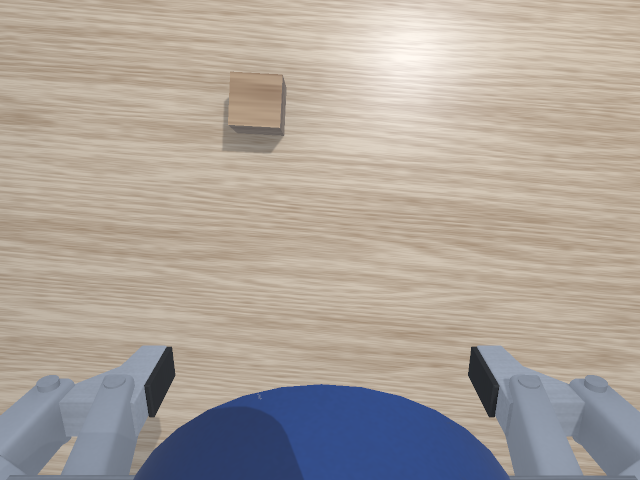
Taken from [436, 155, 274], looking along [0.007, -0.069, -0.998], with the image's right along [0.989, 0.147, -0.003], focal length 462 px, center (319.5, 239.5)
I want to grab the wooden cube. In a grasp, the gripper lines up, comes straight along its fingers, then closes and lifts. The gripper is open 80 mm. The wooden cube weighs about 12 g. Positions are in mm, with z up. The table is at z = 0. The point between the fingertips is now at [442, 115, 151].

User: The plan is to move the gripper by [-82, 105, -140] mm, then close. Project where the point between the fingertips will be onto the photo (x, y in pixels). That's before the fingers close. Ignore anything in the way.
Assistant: [203, 73]

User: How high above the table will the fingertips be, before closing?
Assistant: 11 mm

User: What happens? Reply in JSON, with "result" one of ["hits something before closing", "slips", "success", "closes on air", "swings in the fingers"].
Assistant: {"result": "hits something before closing"}

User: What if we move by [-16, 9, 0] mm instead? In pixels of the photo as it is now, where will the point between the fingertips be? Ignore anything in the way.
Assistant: [267, 318]

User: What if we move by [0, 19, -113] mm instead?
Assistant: [326, 252]
